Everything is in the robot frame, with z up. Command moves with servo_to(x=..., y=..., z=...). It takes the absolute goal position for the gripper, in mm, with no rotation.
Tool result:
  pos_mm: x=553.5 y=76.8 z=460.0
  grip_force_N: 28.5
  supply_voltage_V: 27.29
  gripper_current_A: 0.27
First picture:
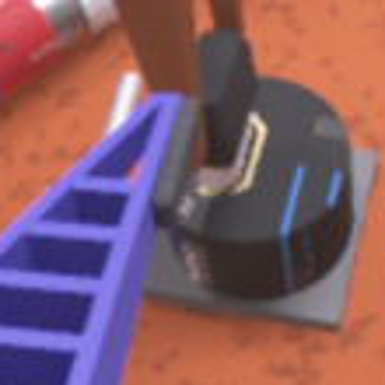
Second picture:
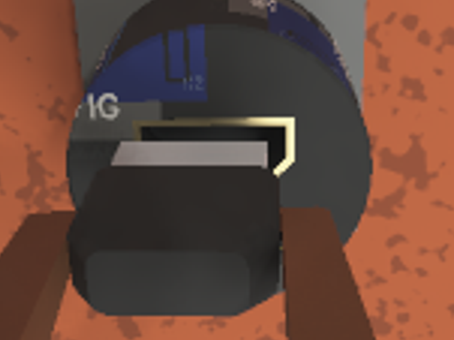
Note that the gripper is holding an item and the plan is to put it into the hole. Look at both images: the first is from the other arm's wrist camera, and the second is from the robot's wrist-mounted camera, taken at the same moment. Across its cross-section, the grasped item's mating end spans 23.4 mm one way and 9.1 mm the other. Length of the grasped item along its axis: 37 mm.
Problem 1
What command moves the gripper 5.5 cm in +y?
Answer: servo_to(x=553.5, y=131.8, z=460.0)
